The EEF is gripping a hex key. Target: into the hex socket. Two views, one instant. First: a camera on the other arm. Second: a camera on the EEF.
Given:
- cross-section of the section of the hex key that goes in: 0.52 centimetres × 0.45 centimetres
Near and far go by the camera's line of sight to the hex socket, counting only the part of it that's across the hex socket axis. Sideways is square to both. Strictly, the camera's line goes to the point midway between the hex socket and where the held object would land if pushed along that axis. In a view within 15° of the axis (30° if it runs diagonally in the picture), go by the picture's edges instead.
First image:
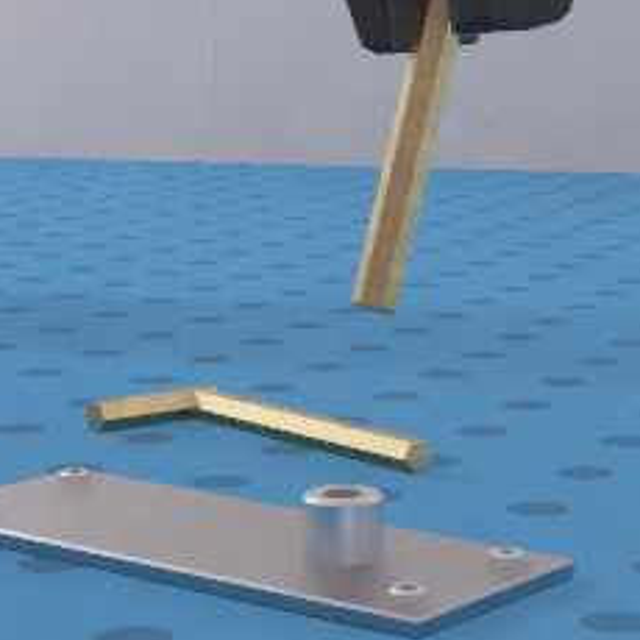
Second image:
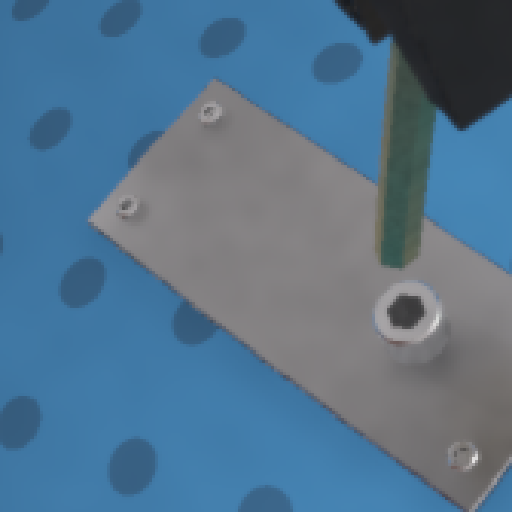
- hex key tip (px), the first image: (372, 310)
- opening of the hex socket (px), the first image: (343, 493)
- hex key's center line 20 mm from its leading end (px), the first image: (412, 139)
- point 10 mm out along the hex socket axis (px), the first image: (342, 407)
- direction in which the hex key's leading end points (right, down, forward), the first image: [-0.22, 0.96, -0.15]
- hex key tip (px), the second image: (396, 254)
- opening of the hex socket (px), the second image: (405, 311)
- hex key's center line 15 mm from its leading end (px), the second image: (404, 158)
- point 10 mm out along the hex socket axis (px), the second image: (389, 278)
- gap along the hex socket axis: 21.6 mm
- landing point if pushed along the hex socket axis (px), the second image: (430, 328)
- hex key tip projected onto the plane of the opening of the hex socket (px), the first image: (373, 498)

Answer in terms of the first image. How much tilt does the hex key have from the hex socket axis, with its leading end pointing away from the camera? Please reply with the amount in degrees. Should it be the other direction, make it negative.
-14.0

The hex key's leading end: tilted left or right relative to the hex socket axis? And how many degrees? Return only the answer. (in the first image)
13.4° left

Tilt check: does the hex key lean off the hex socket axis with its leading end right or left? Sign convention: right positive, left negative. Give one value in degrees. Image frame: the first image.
-13.4

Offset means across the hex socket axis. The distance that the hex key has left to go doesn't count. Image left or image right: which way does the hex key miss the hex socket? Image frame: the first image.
Image right

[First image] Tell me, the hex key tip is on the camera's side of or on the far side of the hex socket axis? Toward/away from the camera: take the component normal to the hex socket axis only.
camera's side

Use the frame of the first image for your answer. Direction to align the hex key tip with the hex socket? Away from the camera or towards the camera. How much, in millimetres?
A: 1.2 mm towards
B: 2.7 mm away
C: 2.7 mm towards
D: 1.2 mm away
B

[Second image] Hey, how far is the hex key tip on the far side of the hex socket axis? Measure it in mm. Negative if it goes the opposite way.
-3.9
